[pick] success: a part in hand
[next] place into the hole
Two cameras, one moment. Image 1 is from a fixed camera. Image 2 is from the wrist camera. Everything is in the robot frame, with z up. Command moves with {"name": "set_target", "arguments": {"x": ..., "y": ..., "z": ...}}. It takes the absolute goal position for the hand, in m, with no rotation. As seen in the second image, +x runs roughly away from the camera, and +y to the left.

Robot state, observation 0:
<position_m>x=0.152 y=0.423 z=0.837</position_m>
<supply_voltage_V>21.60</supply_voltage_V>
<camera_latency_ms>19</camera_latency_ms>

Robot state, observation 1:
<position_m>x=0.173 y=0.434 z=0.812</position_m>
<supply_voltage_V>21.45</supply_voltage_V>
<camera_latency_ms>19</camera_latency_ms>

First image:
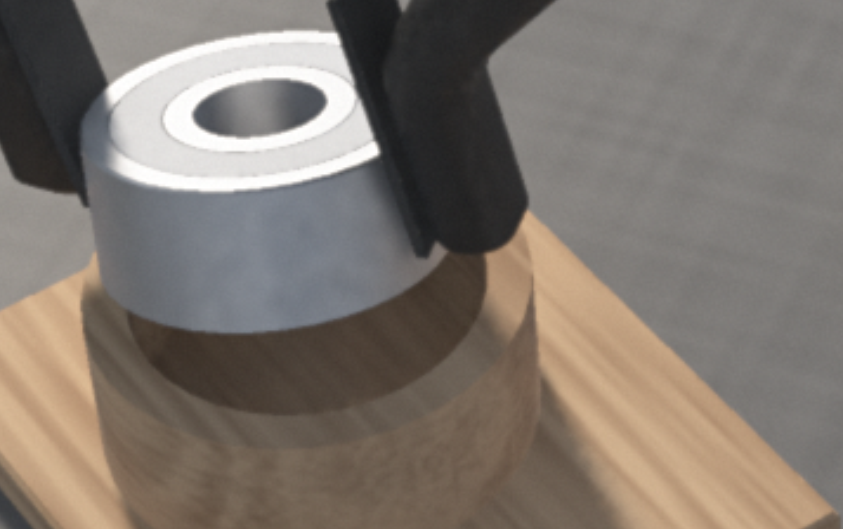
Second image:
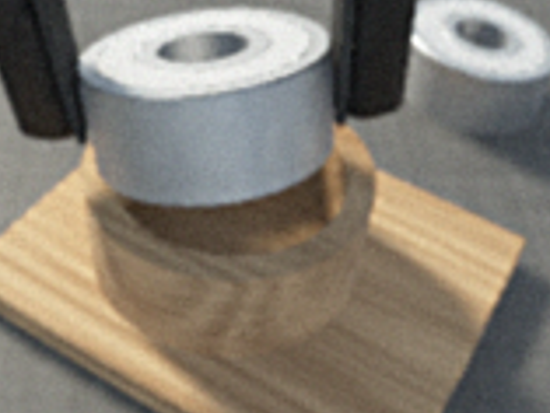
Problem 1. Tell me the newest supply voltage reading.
21.45 V
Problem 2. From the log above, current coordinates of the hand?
x=0.173 y=0.434 z=0.812
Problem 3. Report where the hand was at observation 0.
x=0.152 y=0.423 z=0.837
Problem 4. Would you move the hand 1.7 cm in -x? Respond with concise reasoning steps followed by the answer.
Now at x=0.173 y=0.434 z=0.812
Move by x=-0.017 y=0.000 z=0.000
x: 0.173 - 0.017 = 0.156
y: 0.434 + 0.000 = 0.434
z: 0.812 + 0.000 = 0.812
Final answer: {"name": "set_target", "arguments": {"x": 0.156, "y": 0.434, "z": 0.812}}
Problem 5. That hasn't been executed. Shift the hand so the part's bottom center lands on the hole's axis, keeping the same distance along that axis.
{"name": "set_target", "arguments": {"x": 0.173, "y": 0.432, "z": 0.812}}
